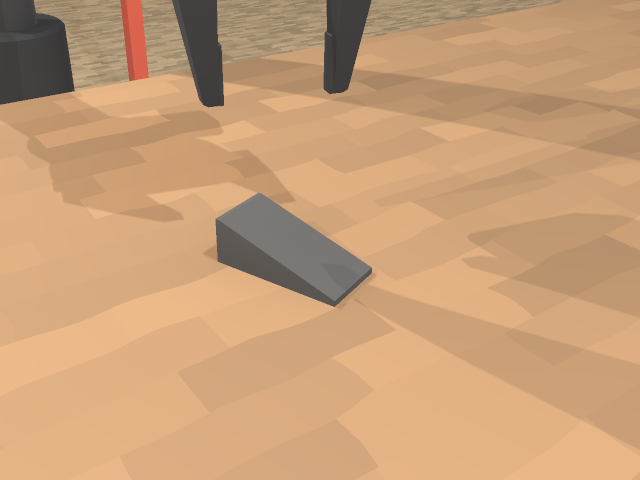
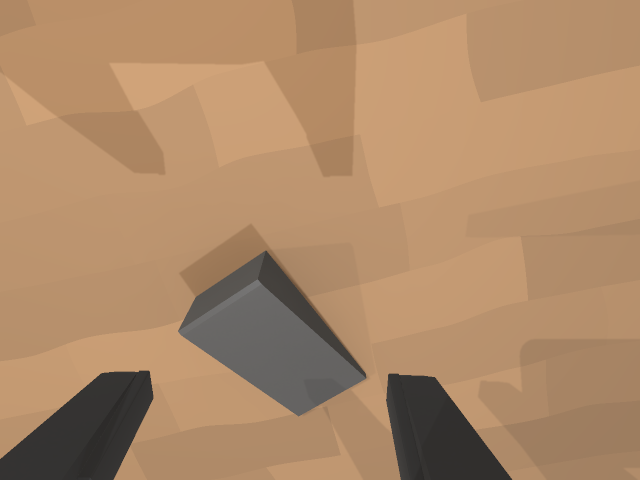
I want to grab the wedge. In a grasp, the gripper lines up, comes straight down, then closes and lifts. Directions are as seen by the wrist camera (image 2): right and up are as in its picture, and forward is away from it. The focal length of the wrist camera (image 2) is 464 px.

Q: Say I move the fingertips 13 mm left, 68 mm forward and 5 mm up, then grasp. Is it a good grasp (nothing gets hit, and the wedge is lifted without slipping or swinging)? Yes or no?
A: Yes

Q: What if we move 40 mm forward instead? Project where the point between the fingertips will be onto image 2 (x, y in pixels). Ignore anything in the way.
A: [284, 343]
